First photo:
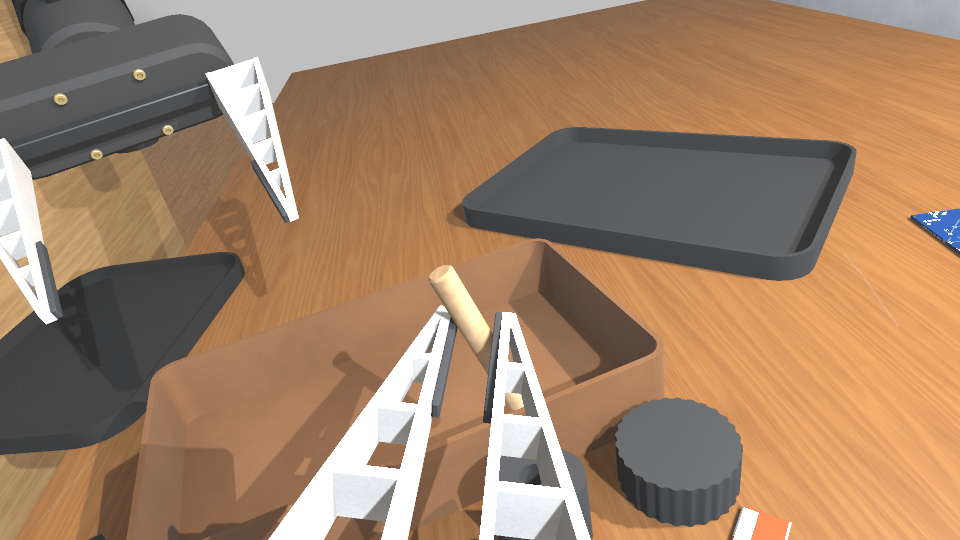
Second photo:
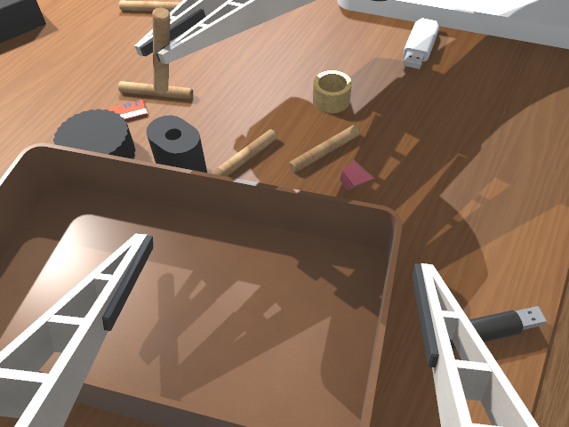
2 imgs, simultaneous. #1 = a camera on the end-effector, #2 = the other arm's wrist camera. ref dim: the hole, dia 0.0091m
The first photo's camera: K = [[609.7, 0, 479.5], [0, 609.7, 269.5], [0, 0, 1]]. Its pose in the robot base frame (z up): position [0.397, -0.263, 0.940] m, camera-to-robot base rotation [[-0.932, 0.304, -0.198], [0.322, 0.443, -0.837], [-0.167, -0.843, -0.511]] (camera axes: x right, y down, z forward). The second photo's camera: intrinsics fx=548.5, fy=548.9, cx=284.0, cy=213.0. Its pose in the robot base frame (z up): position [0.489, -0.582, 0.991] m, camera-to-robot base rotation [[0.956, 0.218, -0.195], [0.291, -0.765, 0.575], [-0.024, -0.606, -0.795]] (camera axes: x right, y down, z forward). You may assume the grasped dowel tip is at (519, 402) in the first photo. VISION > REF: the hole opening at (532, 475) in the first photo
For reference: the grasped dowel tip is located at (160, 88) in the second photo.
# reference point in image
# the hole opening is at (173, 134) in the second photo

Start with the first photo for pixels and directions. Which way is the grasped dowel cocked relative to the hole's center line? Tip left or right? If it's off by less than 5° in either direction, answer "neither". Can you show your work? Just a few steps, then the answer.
Tip at (519, 402)
50 mm back along its center line: (440, 273)
If it were straight, that would be at (493, 259)
The difference has a component of 55.2 px left
At about 3.84 px/mm, that's 55.2 / 3.84 = 14.4 mm
Its rear end leans asin(14.4 / 50) = 17° that way, so its tip points right
Answer: right

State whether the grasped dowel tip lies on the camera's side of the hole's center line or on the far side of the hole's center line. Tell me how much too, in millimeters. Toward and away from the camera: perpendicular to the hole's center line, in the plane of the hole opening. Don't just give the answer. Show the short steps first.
The first photo: tip at (519, 402), hole at (532, 475)
The second photo: tip at (160, 88), hole at (173, 134)
Let g be the gap along the axis, d the offset away from the first photo's camera, and s the offset to the right in the first photo
s ≈ 0.0 mm
In the first photo it looks 21.0 mm out along the axis: 0.64 g + 0.76 d = 21.0
In the second photo it looks 23.2 mm out along the axis: 0.73 g - 0.45 d + 0.51 s = 23.2
Solving: g = 32.1 mm, d = 0.6 mm
Answer: 0.6 mm to the far side

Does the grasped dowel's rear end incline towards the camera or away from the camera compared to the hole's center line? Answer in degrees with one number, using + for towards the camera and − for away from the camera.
-2
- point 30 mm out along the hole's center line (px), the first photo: (520, 408)
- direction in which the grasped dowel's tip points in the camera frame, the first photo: [0.45, 0.77, 0.45]
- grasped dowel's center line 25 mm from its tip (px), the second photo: (161, 54)
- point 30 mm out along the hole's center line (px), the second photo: (162, 91)
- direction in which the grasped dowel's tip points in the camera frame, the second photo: [-0.20, 0.44, 0.88]
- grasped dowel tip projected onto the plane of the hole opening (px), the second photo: (172, 134)
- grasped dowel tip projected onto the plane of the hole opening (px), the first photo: (532, 473)

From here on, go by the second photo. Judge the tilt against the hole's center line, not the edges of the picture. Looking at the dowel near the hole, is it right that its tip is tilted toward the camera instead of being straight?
No

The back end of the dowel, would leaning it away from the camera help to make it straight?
Yes
